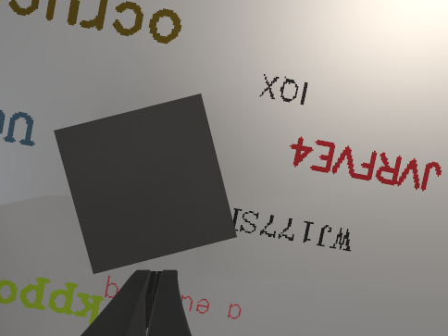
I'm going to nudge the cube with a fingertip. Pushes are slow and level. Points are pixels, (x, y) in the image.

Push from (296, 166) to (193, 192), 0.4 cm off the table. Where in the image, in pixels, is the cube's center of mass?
(153, 171)

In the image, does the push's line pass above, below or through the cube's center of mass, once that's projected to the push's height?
Below it

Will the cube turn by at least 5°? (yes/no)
yes
